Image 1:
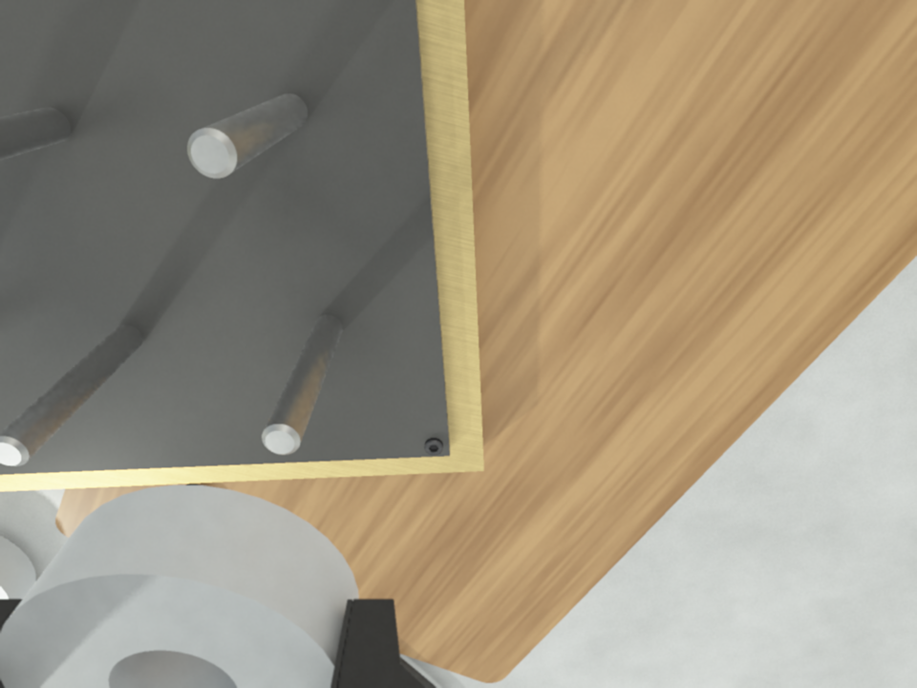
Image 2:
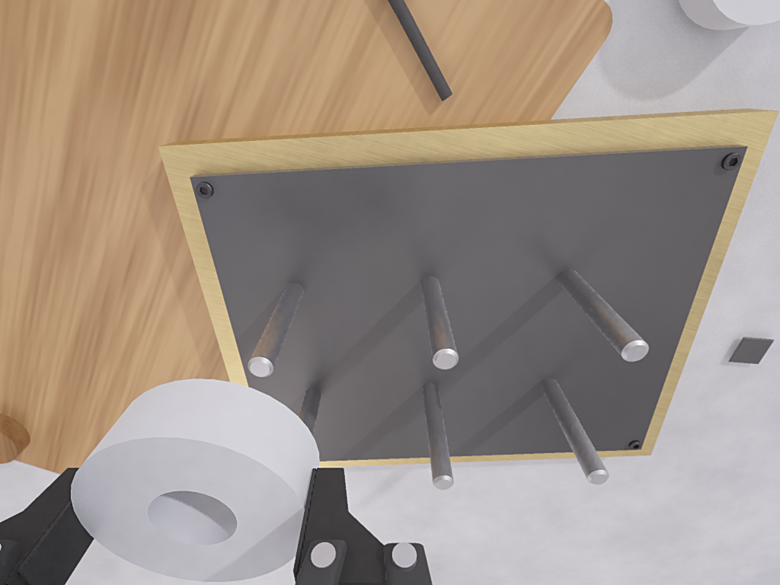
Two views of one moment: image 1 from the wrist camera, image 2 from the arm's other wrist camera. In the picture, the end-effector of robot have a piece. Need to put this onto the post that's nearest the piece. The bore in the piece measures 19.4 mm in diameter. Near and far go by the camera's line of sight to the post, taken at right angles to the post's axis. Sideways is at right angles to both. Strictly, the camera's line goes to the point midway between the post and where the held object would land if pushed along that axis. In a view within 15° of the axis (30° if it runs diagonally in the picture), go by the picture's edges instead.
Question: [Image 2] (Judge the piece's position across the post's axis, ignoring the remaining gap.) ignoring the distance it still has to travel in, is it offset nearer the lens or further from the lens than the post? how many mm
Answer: nearer the lens, 3.5 mm
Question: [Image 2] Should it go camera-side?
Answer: No.
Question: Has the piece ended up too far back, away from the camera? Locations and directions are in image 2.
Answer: No
